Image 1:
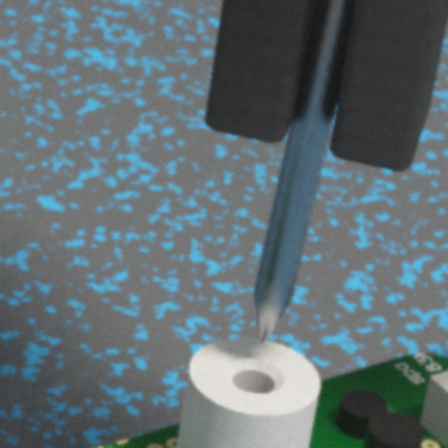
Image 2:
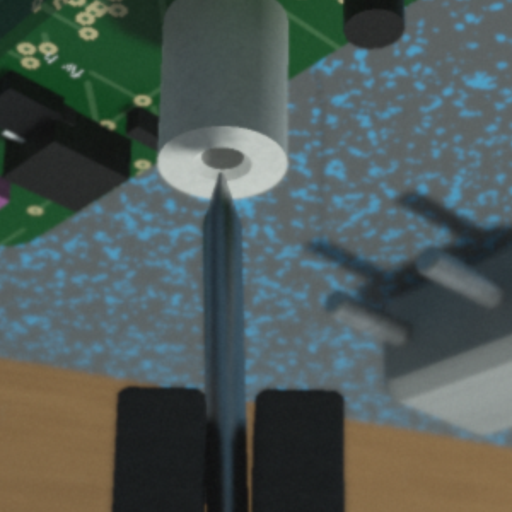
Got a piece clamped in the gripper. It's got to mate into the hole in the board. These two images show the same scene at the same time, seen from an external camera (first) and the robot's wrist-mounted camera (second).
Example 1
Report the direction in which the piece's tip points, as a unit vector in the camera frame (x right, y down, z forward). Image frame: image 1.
[-0.13, 0.81, 0.58]
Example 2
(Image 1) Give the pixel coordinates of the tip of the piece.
[262, 341]
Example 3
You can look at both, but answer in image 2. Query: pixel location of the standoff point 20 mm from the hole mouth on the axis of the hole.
[217, 364]
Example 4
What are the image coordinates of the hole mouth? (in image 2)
[222, 164]
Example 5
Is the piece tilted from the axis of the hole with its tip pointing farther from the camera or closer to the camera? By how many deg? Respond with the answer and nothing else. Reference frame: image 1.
0°
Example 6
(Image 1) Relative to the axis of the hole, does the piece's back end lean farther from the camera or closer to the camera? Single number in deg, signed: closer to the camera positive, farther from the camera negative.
0
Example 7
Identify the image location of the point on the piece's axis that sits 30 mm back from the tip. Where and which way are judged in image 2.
[227, 491]
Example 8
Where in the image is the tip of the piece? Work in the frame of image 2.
[221, 174]
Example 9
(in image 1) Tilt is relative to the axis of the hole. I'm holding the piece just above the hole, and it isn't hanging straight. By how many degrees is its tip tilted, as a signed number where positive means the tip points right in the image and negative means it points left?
-2°
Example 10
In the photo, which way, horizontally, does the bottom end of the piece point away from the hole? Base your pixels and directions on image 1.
Left
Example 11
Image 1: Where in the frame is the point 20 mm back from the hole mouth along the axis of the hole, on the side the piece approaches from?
[287, 190]
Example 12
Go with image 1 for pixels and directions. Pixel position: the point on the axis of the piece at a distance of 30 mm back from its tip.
[325, 59]
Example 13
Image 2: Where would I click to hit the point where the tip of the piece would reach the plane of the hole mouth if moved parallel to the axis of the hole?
[221, 151]
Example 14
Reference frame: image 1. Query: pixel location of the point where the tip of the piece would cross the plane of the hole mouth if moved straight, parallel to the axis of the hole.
[258, 362]
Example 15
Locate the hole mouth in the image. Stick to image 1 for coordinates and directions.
[254, 375]
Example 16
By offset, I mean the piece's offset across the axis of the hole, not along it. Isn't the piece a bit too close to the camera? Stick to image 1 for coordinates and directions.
No
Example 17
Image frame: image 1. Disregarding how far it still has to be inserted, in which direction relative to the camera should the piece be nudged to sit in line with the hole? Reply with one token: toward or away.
toward
